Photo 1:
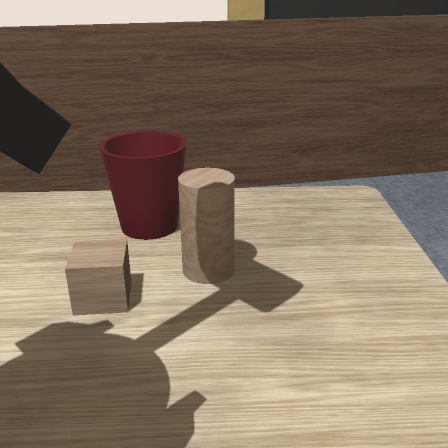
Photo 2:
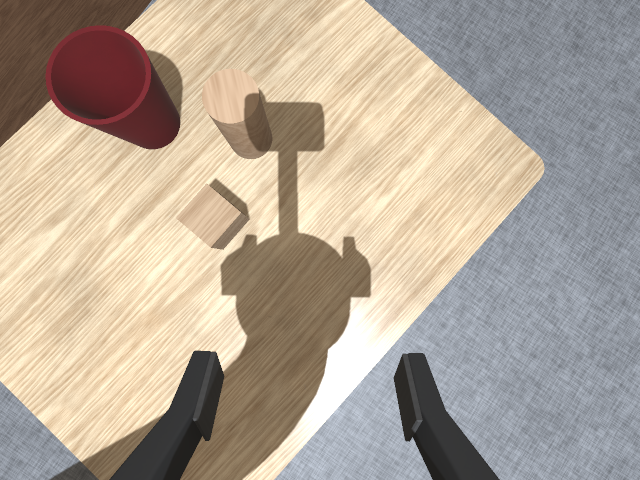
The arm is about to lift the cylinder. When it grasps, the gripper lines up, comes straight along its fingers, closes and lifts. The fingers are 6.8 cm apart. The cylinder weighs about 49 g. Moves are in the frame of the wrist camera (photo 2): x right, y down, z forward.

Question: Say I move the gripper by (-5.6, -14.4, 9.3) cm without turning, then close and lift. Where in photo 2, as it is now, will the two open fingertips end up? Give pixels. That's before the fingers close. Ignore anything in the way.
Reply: (180, 96) and (281, 99)

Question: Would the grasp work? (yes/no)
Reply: yes

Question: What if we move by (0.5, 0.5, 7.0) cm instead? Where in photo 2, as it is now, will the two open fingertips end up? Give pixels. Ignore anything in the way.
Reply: (265, 328) and (378, 329)

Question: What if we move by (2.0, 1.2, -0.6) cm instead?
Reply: (272, 401) and (456, 403)
